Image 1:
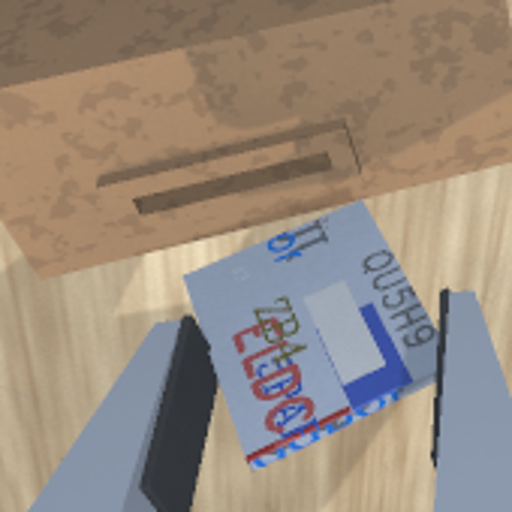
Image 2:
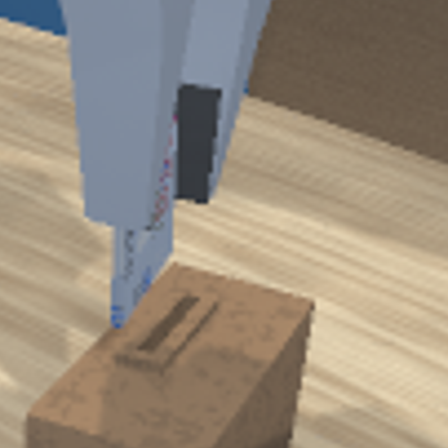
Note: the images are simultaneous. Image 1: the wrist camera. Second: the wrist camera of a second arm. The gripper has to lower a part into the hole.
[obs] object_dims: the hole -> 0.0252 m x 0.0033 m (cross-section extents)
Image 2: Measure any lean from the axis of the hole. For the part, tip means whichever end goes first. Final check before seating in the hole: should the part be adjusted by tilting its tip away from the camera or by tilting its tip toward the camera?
It should be adjusted by tilting its tip 14° toward the camera.

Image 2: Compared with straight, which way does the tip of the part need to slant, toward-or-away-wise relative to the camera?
Toward the camera

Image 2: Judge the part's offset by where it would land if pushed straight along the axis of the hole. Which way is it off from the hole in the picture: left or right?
Left

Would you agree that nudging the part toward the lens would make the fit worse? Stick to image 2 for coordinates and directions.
Yes

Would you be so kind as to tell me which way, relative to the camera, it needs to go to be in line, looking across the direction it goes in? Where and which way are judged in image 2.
Away from the camera

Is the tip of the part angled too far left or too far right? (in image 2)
Too far right
